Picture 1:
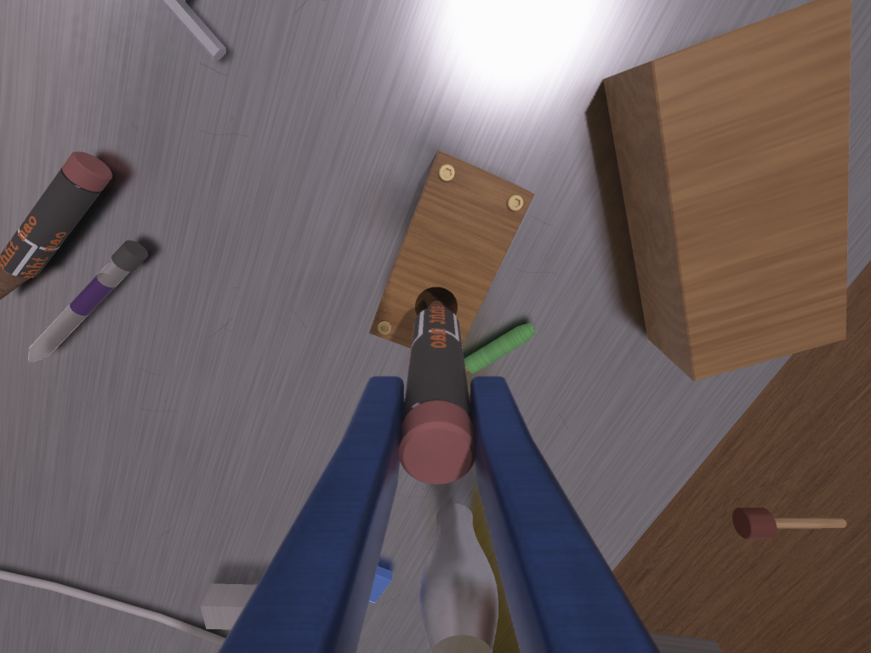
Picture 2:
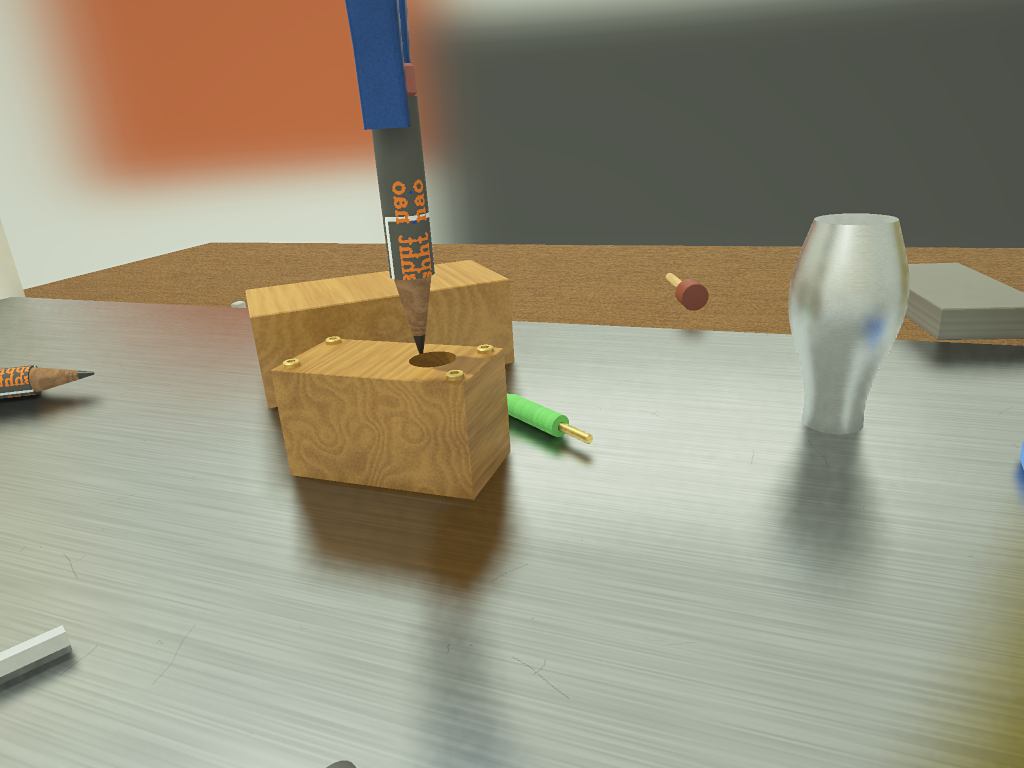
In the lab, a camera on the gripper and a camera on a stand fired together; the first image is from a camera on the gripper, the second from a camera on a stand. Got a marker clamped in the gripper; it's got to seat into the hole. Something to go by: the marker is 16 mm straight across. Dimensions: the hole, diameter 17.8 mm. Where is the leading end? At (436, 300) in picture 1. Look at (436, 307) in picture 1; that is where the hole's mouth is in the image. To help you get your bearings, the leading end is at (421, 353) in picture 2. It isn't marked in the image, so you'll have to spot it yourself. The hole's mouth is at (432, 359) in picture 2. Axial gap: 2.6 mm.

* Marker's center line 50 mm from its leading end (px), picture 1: (436, 354)
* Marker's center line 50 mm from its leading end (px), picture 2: (405, 215)
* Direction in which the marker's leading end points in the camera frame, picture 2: [0.06, 0.93, 0.36]
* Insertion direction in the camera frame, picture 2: [0.06, 0.93, 0.36]
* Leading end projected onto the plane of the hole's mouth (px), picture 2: (421, 359)
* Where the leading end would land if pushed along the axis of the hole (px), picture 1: (436, 298)
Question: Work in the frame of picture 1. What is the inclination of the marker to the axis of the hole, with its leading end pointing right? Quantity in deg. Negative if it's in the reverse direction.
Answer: 0
